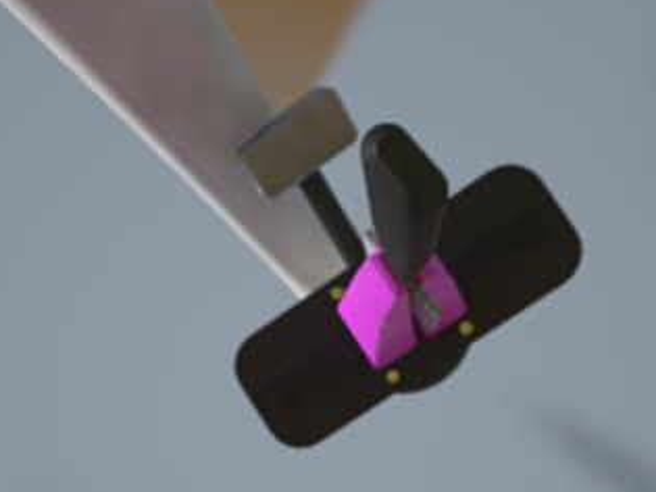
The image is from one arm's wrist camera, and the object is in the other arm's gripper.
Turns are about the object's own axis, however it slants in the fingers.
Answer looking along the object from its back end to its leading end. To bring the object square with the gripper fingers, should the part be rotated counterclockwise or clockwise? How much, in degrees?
7 degrees counterclockwise
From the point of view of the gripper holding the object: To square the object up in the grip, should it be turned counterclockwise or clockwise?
counterclockwise
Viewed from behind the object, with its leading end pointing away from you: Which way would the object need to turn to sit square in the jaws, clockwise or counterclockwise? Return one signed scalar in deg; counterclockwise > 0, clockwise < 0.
7
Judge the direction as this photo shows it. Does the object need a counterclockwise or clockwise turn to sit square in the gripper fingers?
clockwise
